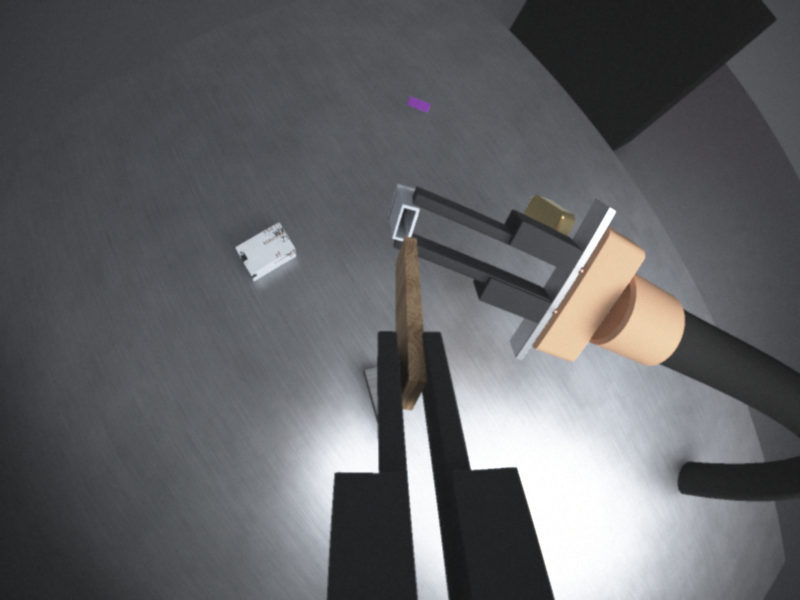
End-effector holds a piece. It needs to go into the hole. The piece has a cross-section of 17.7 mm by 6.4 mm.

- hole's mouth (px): (405, 224)
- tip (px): (405, 251)
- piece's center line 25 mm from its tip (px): (406, 279)
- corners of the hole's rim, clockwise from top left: (403, 207), (416, 210), (407, 240), (394, 237)
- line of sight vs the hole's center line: 20°
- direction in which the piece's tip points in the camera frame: [-0.01, -0.64, 0.77]
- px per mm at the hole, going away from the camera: 1.6
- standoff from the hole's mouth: 28.3 mm
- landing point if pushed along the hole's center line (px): (402, 231)
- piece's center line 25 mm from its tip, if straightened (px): (409, 272)
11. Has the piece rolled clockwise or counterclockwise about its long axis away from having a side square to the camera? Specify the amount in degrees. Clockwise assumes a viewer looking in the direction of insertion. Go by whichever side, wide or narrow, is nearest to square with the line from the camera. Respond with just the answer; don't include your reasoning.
clockwise, 17°
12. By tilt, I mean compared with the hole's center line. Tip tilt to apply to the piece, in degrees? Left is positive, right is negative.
+4°
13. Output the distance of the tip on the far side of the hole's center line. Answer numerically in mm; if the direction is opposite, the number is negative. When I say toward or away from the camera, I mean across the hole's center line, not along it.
+4.3
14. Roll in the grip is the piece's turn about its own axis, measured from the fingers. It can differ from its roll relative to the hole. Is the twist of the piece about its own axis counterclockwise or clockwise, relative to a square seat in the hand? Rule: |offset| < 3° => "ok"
clockwise
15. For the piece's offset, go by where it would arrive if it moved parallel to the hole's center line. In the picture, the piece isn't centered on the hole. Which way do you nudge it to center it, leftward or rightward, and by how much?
Rightward, 2.3 mm
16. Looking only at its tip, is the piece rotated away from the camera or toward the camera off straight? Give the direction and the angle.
Toward the camera, 8°
